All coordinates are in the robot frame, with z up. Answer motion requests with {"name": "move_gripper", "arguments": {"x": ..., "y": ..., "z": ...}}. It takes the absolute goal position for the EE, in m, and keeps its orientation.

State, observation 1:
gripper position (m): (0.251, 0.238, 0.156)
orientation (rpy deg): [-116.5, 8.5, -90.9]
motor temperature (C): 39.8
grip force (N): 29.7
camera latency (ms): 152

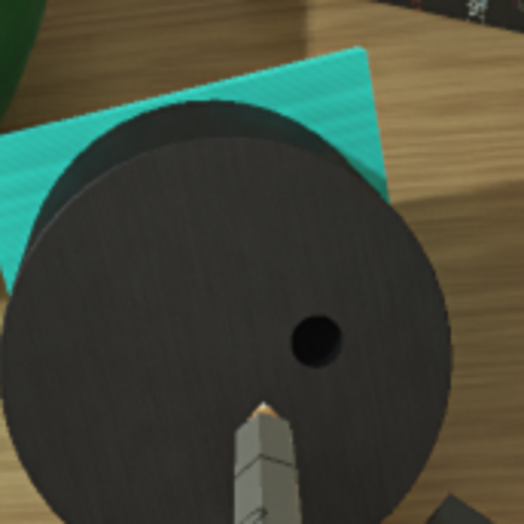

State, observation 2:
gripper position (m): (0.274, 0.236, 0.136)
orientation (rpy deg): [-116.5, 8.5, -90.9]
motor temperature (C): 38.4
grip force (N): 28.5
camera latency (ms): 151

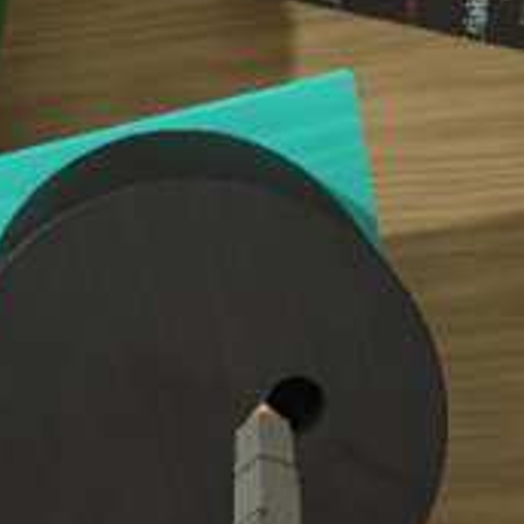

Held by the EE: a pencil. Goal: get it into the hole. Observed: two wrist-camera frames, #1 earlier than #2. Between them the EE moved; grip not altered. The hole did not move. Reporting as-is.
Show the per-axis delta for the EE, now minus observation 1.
(0.023, -0.002, -0.020)
